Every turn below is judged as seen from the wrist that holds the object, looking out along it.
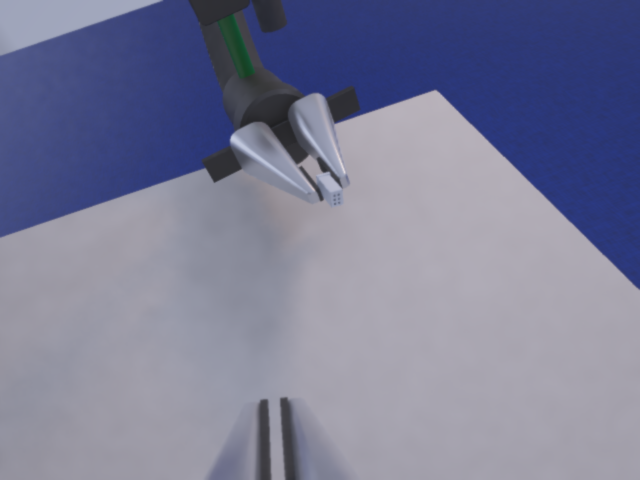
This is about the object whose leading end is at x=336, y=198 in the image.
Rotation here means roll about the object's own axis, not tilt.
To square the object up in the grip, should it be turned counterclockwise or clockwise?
Clockwise
